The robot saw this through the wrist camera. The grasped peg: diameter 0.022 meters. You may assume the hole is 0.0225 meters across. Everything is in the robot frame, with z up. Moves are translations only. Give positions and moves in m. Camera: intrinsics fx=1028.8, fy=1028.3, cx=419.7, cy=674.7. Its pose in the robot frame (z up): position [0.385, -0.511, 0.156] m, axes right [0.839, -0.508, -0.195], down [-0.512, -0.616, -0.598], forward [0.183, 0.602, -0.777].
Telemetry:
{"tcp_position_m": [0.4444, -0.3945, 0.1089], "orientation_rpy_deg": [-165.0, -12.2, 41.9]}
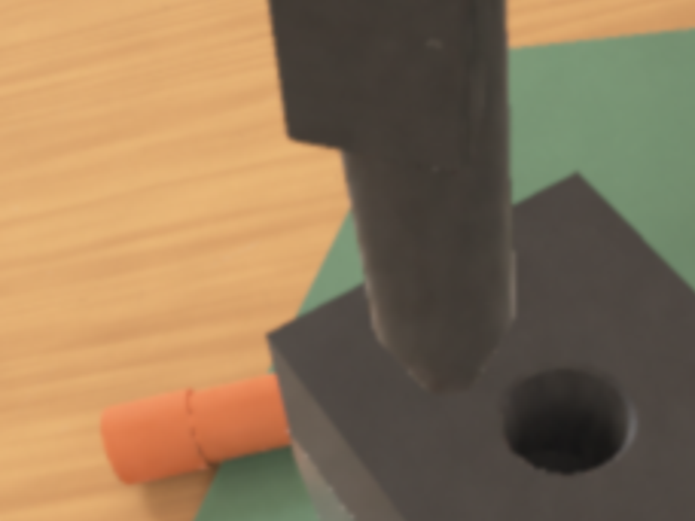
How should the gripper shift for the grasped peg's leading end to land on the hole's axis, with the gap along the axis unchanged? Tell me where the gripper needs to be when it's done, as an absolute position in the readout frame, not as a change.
[0.4602, -0.4069, 0.1049]

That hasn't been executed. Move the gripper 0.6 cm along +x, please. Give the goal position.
[0.4504, -0.3945, 0.1089]
